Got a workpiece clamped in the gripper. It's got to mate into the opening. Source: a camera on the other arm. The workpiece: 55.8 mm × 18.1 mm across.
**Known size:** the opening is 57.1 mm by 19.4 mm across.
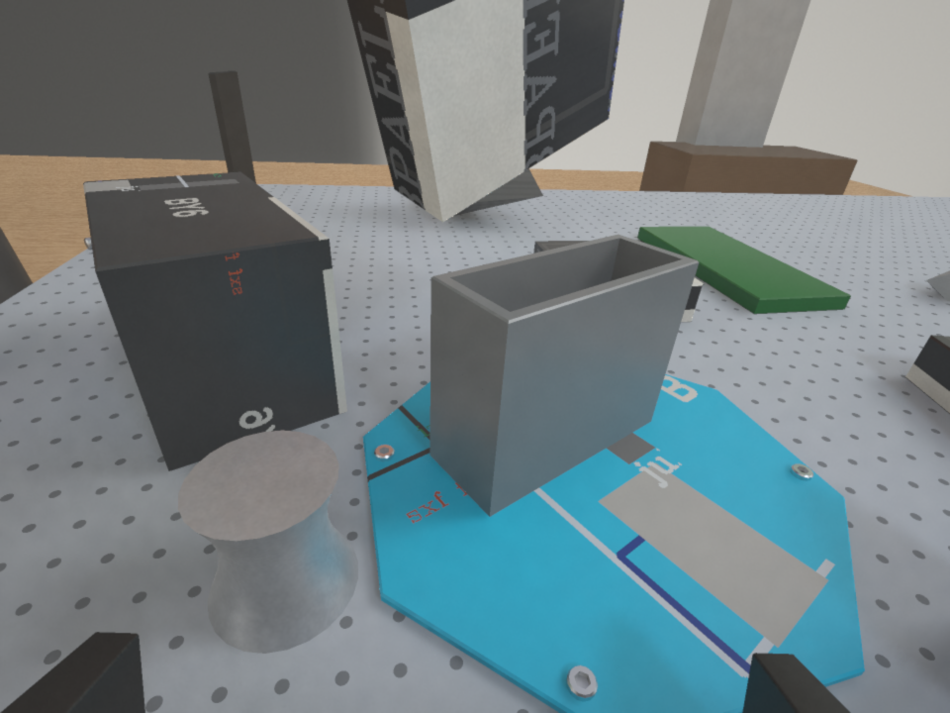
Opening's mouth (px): (575, 267)
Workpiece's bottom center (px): (506, 155)
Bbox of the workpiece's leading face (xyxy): [399, 102, 604, 221]
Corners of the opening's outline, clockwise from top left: (449, 277), (619, 237), (682, 259), (510, 311)
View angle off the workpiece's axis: 59.2 degrees
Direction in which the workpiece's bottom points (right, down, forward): [0.09, 0.60, 0.80]
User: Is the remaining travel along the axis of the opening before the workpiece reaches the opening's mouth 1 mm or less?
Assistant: No
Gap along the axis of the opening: 20 mm
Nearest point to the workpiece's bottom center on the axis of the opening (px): (590, 176)
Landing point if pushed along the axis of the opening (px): (500, 234)
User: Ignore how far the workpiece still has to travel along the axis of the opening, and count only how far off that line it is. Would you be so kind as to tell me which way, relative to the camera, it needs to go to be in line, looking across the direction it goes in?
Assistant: Toward the camera
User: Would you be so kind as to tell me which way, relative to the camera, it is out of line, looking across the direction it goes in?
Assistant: Away from the camera
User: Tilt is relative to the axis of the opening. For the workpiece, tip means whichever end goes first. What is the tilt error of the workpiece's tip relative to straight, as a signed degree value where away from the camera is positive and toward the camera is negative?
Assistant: +23.0°
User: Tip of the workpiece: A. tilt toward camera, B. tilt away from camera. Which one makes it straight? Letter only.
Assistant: A
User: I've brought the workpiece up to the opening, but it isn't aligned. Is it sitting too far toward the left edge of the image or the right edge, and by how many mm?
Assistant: The left edge, 19 mm
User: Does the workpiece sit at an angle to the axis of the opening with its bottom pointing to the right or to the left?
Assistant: Right
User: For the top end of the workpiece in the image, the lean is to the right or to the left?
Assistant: left
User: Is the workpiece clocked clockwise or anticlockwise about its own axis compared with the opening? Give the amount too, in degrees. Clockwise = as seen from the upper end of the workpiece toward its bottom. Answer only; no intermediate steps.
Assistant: Anticlockwise, 3.9 degrees
